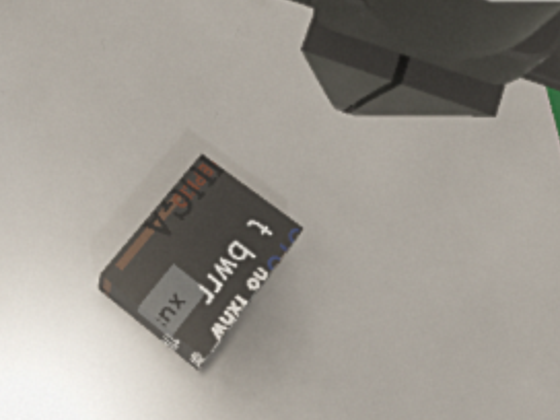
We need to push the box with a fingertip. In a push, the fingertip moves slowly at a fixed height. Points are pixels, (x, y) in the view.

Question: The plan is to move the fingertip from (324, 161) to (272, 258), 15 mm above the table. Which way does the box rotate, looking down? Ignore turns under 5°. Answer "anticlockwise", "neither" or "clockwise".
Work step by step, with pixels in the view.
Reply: In the view, it goes mostly down.
The center of mass is at (199, 258).
The push's line passes right of the center of mass.
Pushing down, right of the center of mass, turns it clockwise.
Answer: clockwise
